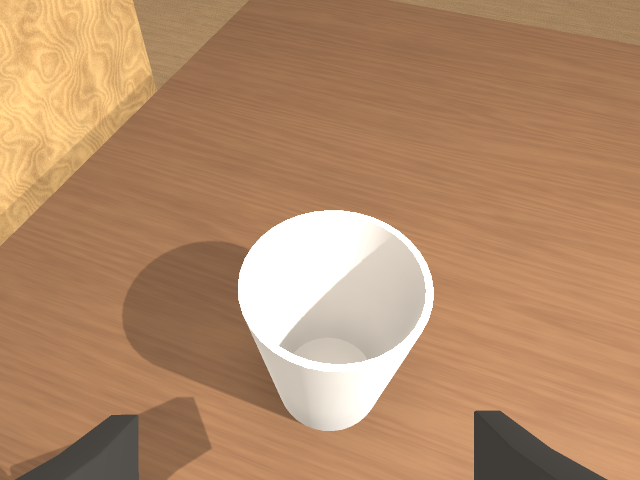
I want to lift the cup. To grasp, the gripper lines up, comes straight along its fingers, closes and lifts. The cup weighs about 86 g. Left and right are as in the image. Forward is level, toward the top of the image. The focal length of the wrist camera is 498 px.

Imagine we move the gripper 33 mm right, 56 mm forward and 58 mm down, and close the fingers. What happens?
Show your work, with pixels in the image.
Open fingertips: [279, 363] and [490, 361]
Their height above the table: 88 mm
Way in: a finger hits the cup at [277, 352].
Answer: A finger hits the cup on the way in.

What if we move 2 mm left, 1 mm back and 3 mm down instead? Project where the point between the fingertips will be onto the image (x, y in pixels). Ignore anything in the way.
[302, 459]

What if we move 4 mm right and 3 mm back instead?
[322, 465]

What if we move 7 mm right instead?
[332, 452]

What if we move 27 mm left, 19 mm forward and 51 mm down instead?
[236, 443]

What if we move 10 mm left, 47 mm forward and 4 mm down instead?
[280, 313]
